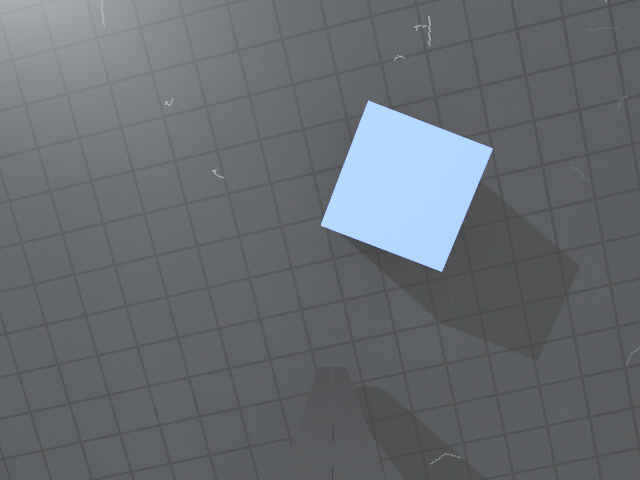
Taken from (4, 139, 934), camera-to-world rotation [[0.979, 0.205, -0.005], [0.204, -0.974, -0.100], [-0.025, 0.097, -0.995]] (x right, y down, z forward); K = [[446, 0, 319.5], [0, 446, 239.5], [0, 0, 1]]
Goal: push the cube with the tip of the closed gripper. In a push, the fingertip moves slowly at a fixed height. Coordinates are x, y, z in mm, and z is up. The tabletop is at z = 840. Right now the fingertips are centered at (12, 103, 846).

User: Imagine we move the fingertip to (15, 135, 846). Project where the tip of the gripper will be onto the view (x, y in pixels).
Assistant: (378, 225)

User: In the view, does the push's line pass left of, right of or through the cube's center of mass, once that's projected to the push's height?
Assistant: Through it

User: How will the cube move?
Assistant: It slides along with almost no turn.
